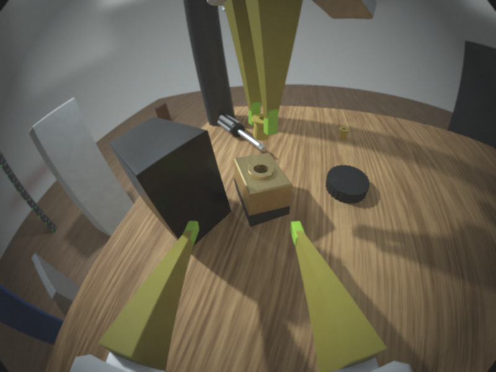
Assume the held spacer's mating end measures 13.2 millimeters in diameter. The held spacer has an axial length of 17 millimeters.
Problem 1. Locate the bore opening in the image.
(260, 168)
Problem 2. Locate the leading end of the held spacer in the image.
(261, 136)
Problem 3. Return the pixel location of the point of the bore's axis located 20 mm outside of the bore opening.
(261, 149)
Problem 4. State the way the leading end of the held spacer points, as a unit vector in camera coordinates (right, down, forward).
[-0.05, 0.69, 0.72]
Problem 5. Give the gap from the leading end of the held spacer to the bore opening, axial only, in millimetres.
33 mm
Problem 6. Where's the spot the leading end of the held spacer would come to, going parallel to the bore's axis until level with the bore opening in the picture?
(260, 168)
